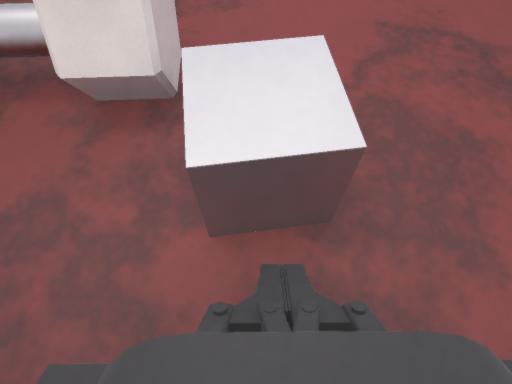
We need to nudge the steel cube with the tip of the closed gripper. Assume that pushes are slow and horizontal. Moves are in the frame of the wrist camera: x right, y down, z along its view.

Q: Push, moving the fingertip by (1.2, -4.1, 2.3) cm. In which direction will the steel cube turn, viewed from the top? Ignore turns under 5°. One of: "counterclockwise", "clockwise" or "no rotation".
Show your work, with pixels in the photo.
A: The push goes from (281, 277) to (302, 175).
In the photo, it goes mostly up.
The center of mass is at (262, 142). Projected to the push's height, it's at (262, 170).
The push's line passes right of the center of mass.
Pushing up, right of the center of mass, turns it counterclockwise.
Answer: counterclockwise
